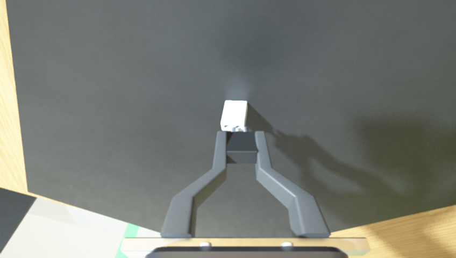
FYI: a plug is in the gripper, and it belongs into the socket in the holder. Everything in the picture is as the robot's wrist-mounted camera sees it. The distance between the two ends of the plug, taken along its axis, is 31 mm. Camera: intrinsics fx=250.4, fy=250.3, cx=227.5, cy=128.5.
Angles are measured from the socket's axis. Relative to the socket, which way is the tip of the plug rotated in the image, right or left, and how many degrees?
Left, 6.3 degrees
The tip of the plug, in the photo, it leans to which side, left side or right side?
left
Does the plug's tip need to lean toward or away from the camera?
It needs to lean toward the camera.
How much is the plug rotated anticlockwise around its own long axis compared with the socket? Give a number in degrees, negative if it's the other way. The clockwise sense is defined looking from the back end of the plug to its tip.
-4.7
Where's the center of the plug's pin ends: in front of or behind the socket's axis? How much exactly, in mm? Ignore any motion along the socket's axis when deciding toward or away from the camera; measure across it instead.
2.9 mm in front
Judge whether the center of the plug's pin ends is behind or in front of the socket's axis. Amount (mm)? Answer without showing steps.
2.9 mm in front
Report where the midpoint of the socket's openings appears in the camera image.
[232, 127]
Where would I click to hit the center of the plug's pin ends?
[239, 128]
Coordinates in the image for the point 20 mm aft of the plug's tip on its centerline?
[241, 146]
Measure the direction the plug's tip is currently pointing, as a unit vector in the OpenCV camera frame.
[0.00, -0.54, 0.84]
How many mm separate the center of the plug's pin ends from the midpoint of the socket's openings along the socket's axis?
2.6 mm
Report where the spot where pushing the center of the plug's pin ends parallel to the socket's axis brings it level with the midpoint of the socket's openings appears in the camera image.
[240, 125]
